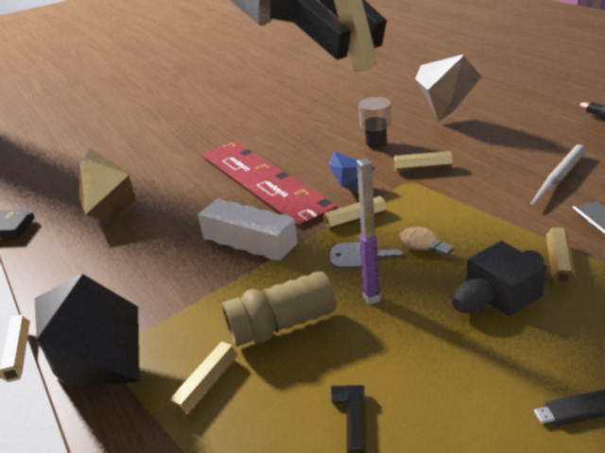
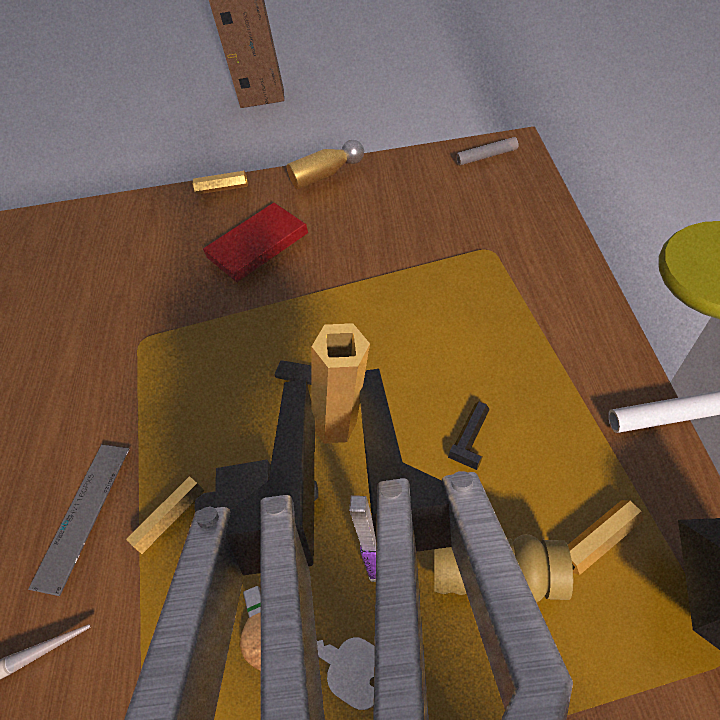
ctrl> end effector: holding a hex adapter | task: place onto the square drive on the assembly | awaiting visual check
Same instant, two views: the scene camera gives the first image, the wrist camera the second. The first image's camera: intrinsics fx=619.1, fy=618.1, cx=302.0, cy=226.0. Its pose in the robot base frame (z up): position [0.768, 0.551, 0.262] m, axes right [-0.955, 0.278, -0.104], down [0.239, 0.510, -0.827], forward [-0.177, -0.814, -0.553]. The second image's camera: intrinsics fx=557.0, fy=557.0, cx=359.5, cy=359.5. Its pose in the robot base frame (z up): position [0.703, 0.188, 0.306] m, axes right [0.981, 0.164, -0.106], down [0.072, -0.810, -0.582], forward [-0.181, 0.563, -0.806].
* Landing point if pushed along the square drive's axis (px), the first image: (370, 163)
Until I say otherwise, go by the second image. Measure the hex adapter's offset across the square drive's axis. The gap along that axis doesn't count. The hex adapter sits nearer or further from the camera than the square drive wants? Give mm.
Further, 4 mm.
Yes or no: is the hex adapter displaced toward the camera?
No
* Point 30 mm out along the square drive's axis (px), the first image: (361, 110)
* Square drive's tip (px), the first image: (364, 161)
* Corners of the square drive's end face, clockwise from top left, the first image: (357, 160), (366, 157), (370, 161), (362, 164)
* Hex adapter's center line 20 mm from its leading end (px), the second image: (336, 395)
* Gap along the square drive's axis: 55 mm
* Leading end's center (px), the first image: (365, 65)
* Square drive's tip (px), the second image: (357, 502)
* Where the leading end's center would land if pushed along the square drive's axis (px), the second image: (354, 493)
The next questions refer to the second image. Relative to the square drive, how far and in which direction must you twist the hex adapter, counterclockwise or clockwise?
Twist it 11° clockwise.
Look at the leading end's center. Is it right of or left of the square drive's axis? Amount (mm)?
0 mm
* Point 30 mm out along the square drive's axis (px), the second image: (348, 470)
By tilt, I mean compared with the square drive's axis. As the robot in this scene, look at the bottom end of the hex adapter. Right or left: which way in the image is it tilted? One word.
left
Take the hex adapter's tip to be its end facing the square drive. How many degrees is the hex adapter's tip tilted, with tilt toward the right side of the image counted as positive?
-9°
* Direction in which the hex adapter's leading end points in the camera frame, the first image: [0.30, 0.79, 0.53]
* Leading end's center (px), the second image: (334, 425)
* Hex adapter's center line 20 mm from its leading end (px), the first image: (355, 27)
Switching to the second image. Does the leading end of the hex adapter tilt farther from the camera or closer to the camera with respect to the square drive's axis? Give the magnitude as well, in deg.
8° farther
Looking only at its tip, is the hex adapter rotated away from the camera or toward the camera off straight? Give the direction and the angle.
Away from the camera, 8°
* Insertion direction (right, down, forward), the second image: [0.11, 0.58, 0.81]
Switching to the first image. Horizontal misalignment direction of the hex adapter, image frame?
right
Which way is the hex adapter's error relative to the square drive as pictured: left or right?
Right
